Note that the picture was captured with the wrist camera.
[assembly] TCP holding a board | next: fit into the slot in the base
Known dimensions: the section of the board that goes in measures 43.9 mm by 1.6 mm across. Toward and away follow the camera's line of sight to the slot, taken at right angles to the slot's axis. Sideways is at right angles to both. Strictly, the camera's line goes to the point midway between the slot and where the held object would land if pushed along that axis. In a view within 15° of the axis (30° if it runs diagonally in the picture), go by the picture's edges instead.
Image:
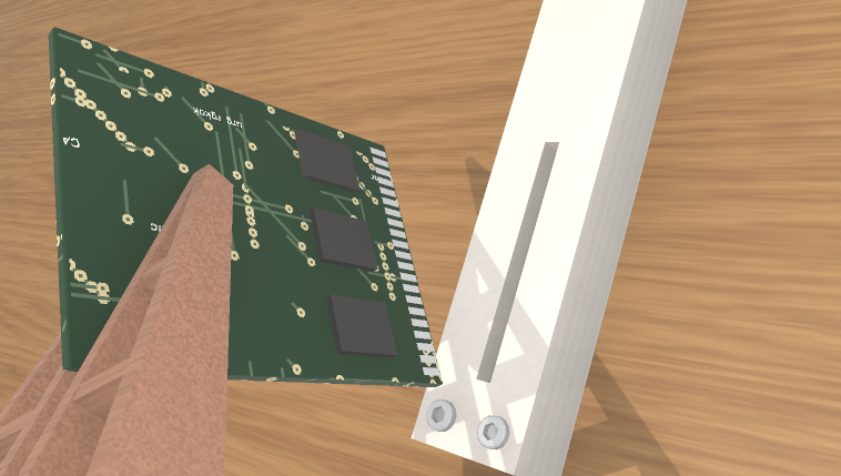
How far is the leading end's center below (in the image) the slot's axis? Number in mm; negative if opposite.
+9.7

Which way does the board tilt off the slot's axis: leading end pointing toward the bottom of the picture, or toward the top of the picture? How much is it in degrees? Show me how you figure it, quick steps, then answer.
Leading end at (409, 259)
50 mm back along its center line: (113, 195)
If it were straight, that would be at (149, 121)
The difference has a component of 83.1 px toward the bottom of the picture
At about 8.6 px/mm, that's 83.1 / 8.6 = 9.7 mm
Its tail end leans asin(9.7 / 50) = 11° that way, so its leading end points toward the top of the picture
Answer: 11° up

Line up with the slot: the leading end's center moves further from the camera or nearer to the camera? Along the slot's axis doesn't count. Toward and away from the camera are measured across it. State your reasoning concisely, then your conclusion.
Leading end at (409, 259), slot at (518, 258)
Gap along the axis ≈ 18.3 mm
Pushed straight in, it lands at (468, 290)
Its miss has a component of 26.7 px further from the camera
Scale that way ≈ 4.45 px/mm
Offset = 26.7 / 4.45 = 6.0 mm
Answer: nearer

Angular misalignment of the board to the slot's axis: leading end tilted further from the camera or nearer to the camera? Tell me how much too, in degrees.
1° nearer

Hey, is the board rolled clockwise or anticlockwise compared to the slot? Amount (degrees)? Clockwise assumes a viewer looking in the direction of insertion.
32° anticlockwise

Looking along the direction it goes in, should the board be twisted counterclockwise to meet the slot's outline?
No.

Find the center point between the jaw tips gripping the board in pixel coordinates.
(197, 190)

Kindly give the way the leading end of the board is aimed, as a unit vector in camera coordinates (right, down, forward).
[0.66, 0.15, 0.73]

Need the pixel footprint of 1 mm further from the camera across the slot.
4.6

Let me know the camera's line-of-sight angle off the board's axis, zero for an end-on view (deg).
45

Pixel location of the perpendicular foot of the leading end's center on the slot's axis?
(463, 221)
